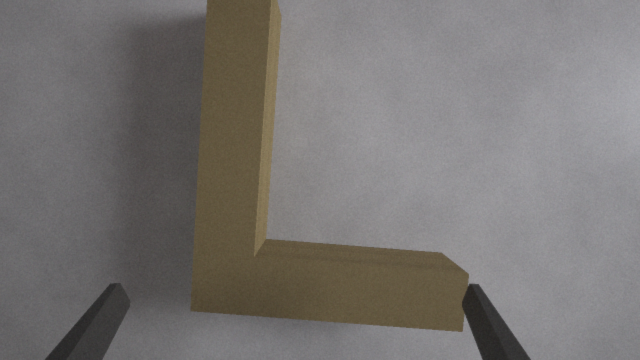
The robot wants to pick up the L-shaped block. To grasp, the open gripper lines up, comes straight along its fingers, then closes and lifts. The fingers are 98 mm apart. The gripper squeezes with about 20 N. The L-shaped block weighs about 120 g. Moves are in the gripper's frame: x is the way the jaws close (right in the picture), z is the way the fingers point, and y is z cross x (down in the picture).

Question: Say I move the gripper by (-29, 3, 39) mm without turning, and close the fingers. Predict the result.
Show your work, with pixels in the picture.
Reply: Open fingertips: (104, 212) and (352, 212)
Their height above the table: 22 mm
Way in: clear.
The fingers overlap it by 10 mm from their tips.
Width at the pads: 23 mm
Once gripped, the pads press on it head-on.
Weight: about 120 g
Center of mass: (286, 205)
The pads can hold that.
Answer: It's held firmly, and lifts cleanly.

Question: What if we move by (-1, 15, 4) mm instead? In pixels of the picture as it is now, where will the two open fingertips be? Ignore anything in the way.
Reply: (144, 312) and (447, 312)

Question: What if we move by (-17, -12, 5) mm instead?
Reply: (58, 251) and (408, 252)
